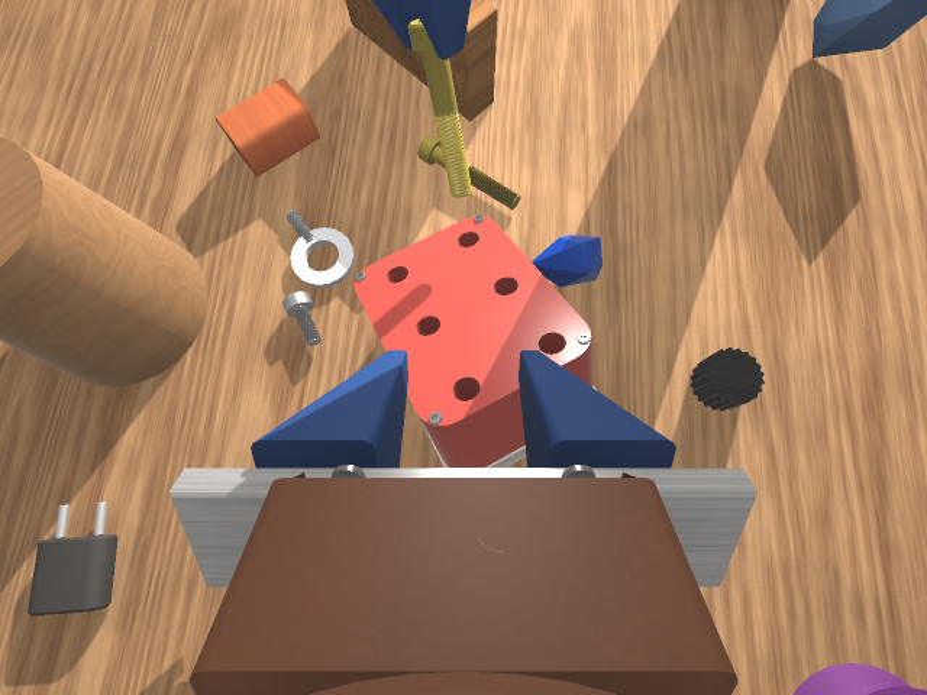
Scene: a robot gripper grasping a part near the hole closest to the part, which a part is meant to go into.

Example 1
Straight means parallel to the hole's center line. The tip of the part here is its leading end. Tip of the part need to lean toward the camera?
No
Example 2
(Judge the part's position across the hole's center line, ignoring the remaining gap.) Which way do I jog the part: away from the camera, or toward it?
away
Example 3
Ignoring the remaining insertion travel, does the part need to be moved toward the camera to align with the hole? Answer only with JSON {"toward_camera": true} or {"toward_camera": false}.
{"toward_camera": false}
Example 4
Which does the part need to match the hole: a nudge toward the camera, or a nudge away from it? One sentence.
It needs a nudge away from the camera.
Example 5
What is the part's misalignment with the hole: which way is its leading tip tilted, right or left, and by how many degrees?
Left, 3 degrees
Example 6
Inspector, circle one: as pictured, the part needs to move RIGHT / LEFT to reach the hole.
Left
